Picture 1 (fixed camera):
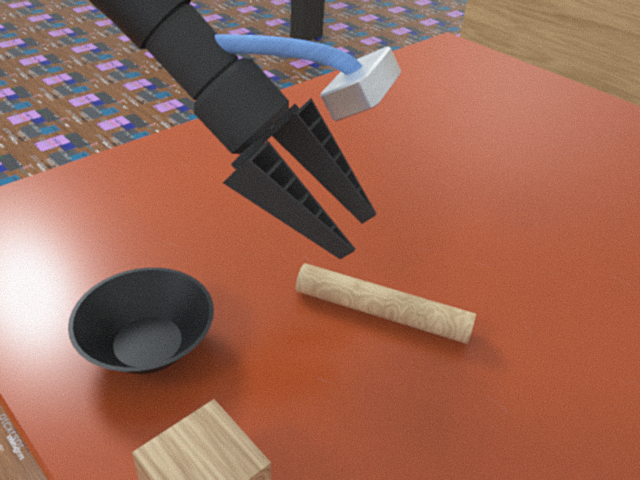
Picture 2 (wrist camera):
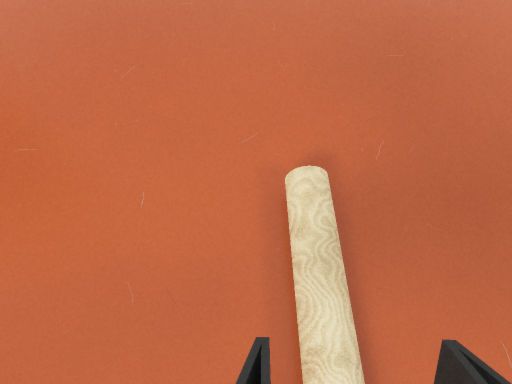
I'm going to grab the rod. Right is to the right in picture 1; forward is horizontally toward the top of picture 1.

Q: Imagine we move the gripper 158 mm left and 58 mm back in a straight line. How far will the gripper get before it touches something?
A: All the way
